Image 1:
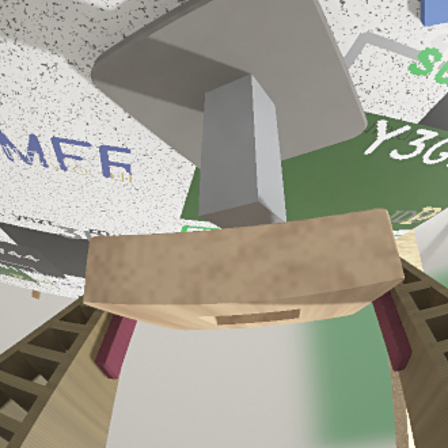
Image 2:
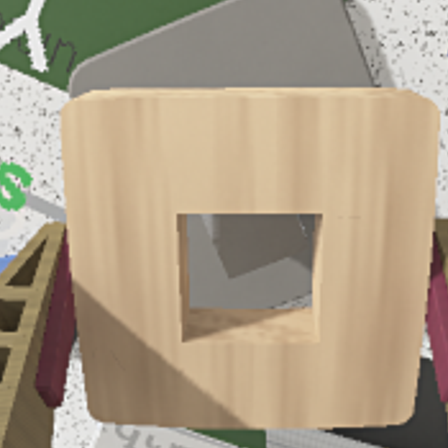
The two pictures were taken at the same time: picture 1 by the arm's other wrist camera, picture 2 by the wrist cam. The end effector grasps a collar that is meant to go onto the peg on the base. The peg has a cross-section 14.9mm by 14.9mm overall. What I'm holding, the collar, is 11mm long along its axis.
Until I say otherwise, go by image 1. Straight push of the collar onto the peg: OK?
Not yet. Turn the collar 22° counterclockwise, as seen from its tail end. Then guide it straight on.
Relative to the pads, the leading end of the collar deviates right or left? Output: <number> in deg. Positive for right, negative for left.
-2
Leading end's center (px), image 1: (249, 267)
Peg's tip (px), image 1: (244, 220)
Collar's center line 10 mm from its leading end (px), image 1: (252, 313)
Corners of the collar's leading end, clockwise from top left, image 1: (84, 235), (390, 205), (346, 276), (176, 292)
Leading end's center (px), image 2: (250, 251)
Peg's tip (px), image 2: (253, 226)
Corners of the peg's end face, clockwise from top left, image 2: (195, 202), (278, 169), (310, 248), (229, 279)
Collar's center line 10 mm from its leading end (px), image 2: (250, 278)
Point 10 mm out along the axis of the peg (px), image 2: (255, 245)
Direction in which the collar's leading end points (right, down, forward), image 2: [0.03, -0.18, 0.98]
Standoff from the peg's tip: 11.4 mm
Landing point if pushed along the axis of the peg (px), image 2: (249, 228)
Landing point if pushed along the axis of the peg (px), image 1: (247, 219)
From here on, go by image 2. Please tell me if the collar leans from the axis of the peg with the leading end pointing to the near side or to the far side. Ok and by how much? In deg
Near side, 1°
